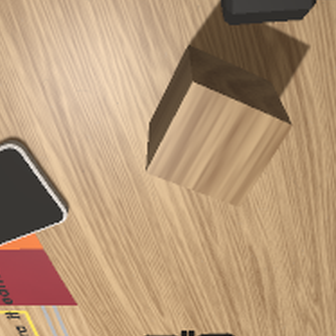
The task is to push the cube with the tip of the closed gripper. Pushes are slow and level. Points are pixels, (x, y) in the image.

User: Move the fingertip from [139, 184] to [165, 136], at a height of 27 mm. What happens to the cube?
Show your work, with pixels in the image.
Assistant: In the image, it goes mostly up.
The center of mass is at [213, 123].
The push's line passes left of the center of mass.
Pushing up, left of the center of mass, turns it clockwise.
Answer: It slides, and turns clockwise by about 15° (seen from above).
